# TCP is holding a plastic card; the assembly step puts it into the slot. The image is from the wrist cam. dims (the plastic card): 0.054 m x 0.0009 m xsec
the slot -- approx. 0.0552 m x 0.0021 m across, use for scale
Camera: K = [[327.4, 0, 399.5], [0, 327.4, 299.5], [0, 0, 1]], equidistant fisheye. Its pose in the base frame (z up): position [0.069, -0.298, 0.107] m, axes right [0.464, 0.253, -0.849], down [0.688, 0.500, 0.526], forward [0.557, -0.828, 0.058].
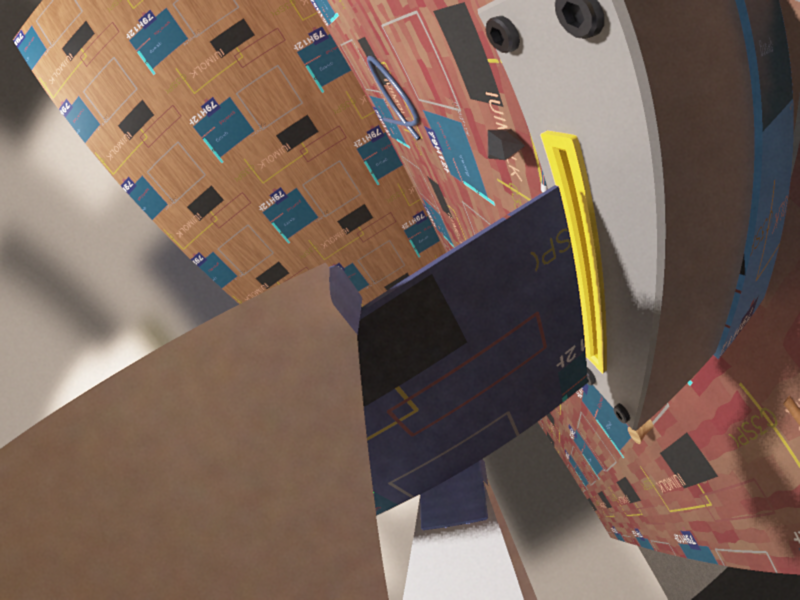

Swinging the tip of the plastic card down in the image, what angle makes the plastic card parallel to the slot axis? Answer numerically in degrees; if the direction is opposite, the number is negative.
+2
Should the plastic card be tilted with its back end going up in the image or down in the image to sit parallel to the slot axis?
Up
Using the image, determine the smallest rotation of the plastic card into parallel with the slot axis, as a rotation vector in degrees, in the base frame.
[4, 1, 0]
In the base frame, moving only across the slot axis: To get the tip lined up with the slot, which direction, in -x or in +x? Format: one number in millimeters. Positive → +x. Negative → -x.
-3
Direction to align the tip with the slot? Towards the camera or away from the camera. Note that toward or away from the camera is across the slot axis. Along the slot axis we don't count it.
Towards
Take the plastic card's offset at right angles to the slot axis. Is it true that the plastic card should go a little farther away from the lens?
No
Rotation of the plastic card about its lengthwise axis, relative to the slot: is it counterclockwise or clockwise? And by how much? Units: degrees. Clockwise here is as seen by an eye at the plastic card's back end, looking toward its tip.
Counterclockwise, 1 degree
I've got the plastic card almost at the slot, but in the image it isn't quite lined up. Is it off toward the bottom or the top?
bottom
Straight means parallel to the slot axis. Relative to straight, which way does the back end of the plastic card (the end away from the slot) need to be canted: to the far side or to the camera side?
Far side
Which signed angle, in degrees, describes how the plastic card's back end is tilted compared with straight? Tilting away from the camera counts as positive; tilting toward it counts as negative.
-3°
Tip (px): (581, 309)
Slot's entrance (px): (587, 281)
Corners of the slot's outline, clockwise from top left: (556, 152), (564, 154), (596, 361), (591, 356)
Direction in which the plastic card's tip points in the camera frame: [0.84, -0.54, 0.01]
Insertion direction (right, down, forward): [0.85, -0.53, -0.06]
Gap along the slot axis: 4 mm
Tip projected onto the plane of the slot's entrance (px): (595, 298)
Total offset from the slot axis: 4 mm
